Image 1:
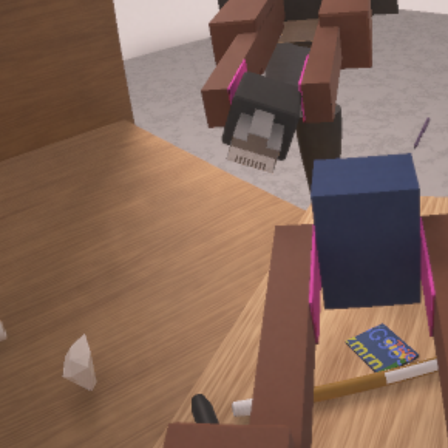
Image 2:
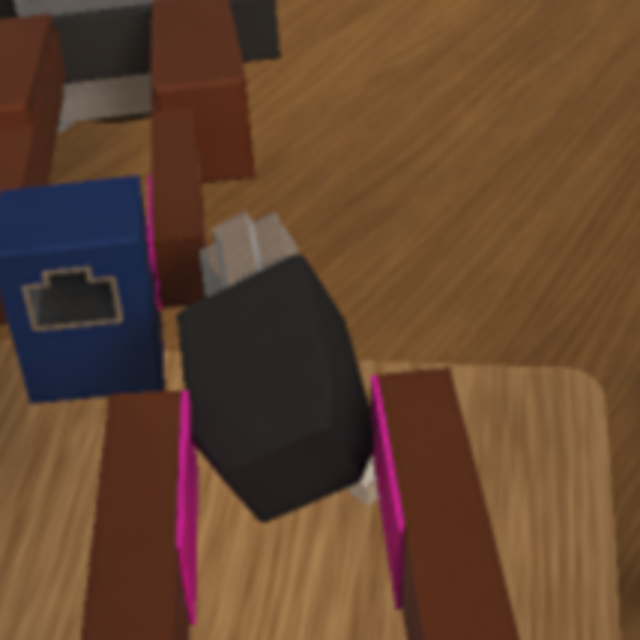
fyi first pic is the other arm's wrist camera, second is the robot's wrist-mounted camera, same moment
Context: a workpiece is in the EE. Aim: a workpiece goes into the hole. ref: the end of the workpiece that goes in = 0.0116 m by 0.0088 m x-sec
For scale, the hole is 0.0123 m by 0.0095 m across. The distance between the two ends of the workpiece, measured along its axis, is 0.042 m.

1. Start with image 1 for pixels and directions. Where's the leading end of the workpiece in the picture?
(252, 155)
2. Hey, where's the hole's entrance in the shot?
(367, 195)
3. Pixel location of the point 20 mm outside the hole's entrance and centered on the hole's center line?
(364, 156)
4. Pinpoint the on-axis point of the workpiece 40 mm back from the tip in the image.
(268, 96)
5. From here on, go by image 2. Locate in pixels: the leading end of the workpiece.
(248, 247)
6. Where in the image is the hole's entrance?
(73, 303)
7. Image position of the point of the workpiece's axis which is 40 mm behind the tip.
(290, 463)
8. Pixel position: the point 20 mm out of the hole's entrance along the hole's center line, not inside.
(67, 398)
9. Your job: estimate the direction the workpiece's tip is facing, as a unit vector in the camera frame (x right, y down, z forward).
[-0.06, -0.53, 0.84]
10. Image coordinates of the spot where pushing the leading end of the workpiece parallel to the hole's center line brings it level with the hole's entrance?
(245, 227)
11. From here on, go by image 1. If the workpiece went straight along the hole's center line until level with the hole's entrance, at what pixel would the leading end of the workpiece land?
(250, 164)
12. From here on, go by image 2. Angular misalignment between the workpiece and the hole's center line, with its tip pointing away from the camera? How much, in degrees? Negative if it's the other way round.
0
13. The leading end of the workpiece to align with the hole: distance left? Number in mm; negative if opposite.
+25
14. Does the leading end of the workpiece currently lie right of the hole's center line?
yes
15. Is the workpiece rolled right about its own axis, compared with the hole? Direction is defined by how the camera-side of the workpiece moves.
no
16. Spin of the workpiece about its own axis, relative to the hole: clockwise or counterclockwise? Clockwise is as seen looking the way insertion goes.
counterclockwise
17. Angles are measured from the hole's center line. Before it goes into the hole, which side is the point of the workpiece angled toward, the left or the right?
It's angled toward the left.
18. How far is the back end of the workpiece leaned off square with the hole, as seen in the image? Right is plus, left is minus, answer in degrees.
2°
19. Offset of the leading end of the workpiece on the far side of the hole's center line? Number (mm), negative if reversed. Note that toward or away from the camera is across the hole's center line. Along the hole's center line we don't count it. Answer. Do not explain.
-13
